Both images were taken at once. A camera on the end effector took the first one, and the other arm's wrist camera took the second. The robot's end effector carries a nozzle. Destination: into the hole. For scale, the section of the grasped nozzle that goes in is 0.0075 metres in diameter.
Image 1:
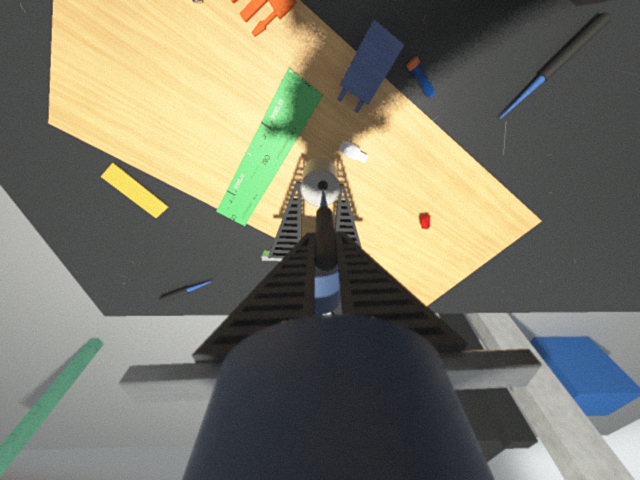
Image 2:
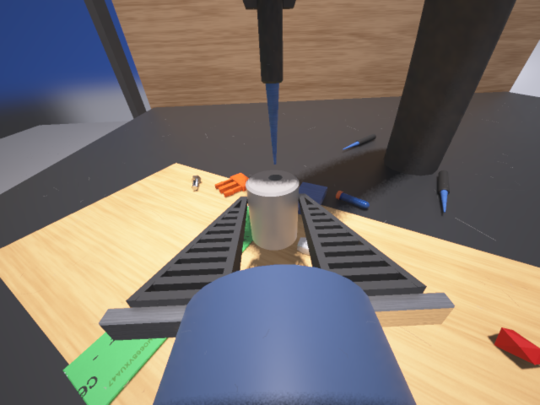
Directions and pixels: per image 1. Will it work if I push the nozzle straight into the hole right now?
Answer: Yes. It's lined up and straight, so push it straight in.
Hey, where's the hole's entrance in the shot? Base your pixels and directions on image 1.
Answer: [322, 185]
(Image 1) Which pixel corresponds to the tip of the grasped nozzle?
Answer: [323, 189]
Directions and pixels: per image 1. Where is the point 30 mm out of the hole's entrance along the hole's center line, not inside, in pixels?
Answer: [323, 198]
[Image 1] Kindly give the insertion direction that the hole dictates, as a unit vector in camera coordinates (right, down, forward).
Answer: [-0.03, -0.53, 0.84]
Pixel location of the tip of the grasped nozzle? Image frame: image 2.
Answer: [274, 164]
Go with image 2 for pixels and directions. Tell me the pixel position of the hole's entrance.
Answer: [275, 177]
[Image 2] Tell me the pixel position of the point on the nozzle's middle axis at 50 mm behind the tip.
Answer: [271, 75]
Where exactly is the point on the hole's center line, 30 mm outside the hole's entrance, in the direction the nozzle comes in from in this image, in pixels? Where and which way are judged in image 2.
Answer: [273, 133]
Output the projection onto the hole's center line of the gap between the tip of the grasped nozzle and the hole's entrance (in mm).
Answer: 9.8 mm
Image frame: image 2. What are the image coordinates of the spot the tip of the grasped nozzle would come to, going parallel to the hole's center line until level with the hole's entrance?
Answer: [275, 177]
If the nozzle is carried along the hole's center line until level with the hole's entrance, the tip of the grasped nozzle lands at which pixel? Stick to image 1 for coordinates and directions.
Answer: [322, 185]
